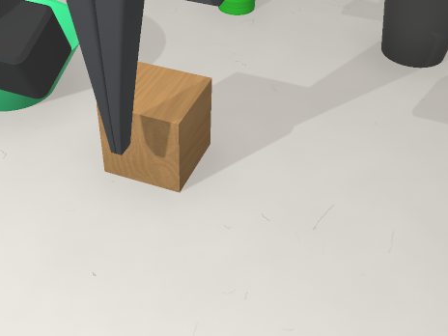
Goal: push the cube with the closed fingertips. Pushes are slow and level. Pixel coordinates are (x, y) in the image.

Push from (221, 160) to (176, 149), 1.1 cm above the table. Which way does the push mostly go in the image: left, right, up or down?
left

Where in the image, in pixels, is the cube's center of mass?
(157, 125)

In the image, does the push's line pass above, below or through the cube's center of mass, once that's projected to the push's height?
Through it

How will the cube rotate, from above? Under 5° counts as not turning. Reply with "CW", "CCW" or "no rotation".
no rotation
